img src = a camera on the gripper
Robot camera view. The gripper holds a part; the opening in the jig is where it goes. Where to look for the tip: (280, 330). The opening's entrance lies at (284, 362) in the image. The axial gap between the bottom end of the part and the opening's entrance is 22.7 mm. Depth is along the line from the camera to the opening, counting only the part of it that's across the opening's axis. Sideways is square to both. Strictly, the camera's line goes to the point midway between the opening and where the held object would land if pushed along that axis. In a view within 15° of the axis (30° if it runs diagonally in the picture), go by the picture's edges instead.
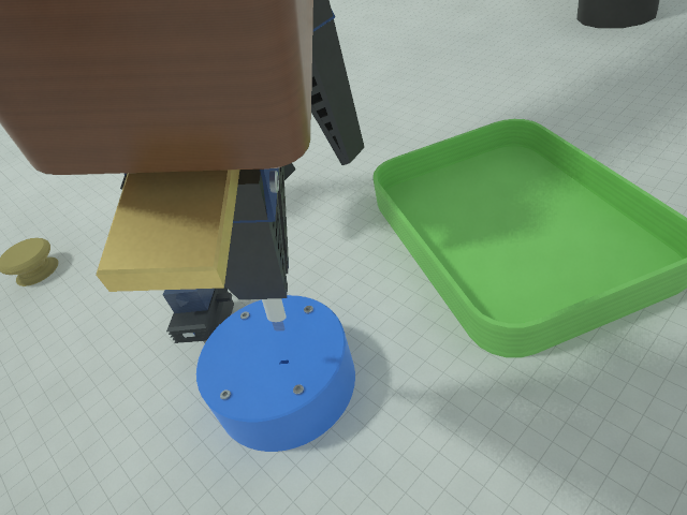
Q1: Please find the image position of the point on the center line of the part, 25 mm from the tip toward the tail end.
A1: (271, 300)
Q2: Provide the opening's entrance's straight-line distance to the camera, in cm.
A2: 22.9 cm
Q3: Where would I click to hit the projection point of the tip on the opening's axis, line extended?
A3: (269, 330)
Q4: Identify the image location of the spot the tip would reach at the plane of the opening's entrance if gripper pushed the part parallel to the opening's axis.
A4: (294, 361)
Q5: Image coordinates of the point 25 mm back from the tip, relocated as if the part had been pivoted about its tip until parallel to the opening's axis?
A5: (262, 289)
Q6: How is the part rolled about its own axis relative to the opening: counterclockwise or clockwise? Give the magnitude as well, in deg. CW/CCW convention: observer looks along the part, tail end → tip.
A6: Unclear from this view: probably between 2 degrees clockwise and 30 degrees counterclockwise. A closer look or another angle would help.
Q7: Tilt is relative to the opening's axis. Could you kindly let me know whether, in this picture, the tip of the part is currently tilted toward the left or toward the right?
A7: The tip is tilted toward the left.
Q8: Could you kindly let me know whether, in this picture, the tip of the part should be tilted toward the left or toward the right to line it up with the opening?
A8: The tip should be tilted toward the right.
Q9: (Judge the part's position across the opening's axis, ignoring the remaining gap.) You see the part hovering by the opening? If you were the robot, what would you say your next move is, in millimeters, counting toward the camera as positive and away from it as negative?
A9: -2.3 mm
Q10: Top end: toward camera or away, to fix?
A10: away
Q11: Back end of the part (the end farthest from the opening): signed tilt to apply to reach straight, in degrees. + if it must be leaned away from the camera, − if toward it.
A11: 15°
